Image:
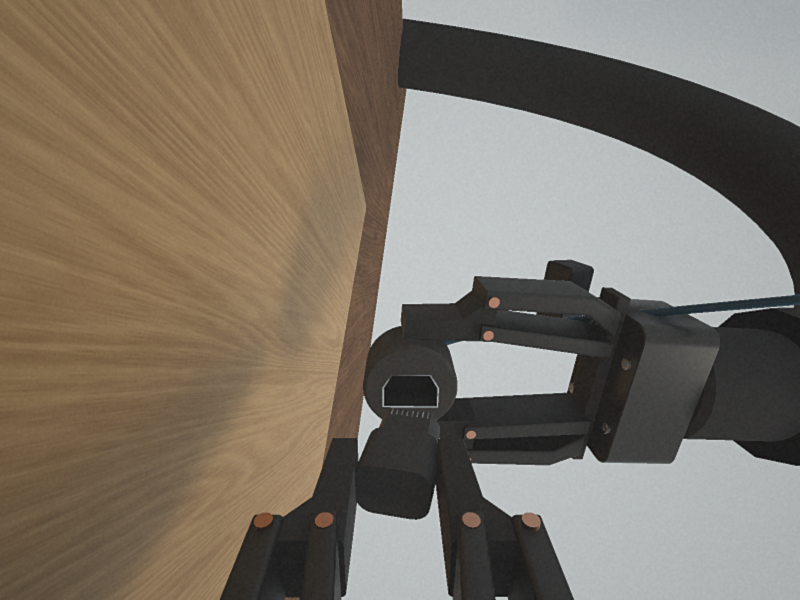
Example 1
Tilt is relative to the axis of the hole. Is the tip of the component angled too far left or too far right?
Too far right
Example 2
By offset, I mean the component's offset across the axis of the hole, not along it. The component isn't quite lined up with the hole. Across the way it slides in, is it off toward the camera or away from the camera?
away
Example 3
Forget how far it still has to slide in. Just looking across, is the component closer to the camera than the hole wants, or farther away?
farther away
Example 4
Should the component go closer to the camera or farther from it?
Closer
